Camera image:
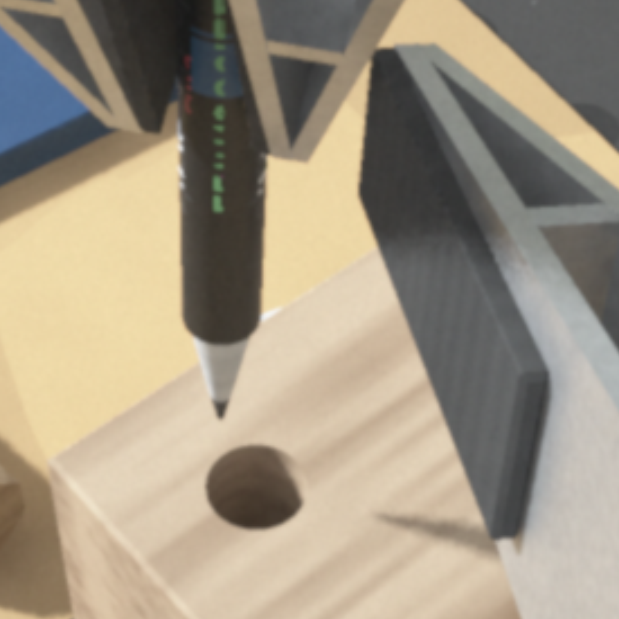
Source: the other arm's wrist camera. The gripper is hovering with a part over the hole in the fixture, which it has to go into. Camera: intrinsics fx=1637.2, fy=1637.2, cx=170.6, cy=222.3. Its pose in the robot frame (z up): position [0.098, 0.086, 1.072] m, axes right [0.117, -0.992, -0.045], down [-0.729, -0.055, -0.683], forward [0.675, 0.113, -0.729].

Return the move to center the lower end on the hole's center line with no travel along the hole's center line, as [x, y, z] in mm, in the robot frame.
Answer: [-0.4, -4.0, 0.0]
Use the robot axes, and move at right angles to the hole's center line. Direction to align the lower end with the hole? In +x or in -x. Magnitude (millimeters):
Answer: 0 mm
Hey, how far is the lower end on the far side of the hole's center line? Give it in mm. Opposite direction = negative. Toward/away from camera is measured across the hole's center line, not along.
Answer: 1
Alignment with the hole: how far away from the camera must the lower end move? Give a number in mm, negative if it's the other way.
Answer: -1
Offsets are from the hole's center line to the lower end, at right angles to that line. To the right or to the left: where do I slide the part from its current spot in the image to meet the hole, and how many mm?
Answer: To the right, 4 mm
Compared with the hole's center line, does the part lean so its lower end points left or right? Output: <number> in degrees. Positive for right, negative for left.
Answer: -1.7
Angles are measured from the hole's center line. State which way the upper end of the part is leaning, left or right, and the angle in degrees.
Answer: Right, 1.7 degrees
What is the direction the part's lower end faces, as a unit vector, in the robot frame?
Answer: [0.00, 0.03, -1.00]
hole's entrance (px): (256, 486)
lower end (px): (220, 417)
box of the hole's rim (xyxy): [205, 444, 307, 530]
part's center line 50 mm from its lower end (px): (223, 93)
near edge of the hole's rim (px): (257, 530)
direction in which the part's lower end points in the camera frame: [0.02, 0.68, 0.73]
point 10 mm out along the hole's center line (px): (255, 437)
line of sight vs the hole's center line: 33.9 degrees
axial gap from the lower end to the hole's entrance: 13 mm
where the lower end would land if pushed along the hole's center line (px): (223, 481)
